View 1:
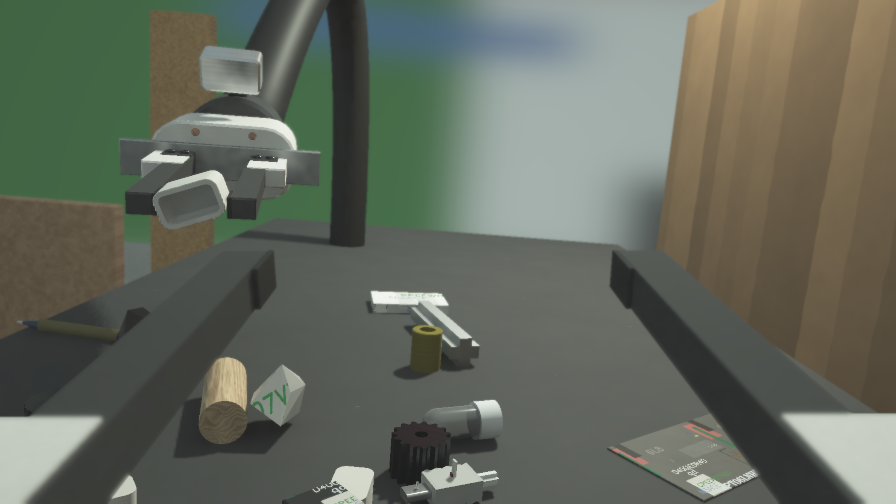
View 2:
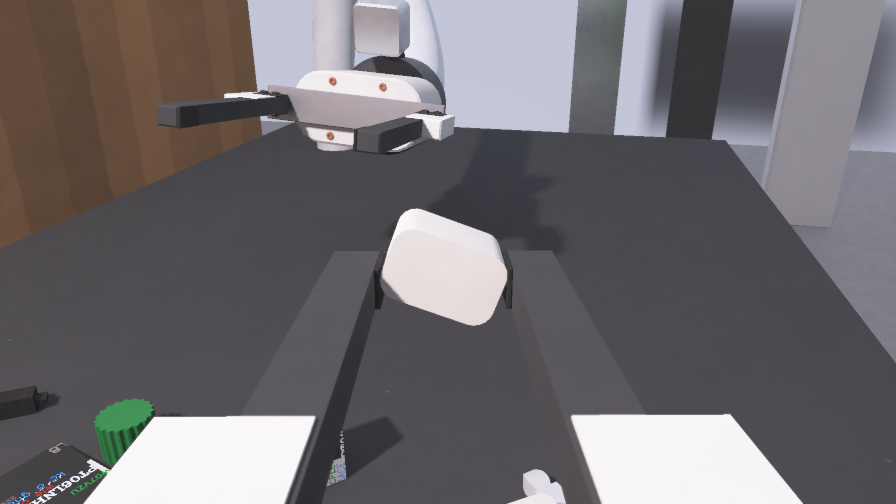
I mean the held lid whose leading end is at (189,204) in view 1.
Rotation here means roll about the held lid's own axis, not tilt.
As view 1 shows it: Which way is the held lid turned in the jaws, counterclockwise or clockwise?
Counterclockwise
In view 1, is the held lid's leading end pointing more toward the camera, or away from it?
Toward
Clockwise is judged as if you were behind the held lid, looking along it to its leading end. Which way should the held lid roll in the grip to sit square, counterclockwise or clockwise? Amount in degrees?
Counterclockwise, 20°
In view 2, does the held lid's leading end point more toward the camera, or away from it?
Away
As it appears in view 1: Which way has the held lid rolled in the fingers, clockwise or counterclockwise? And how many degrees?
Counterclockwise, 20°
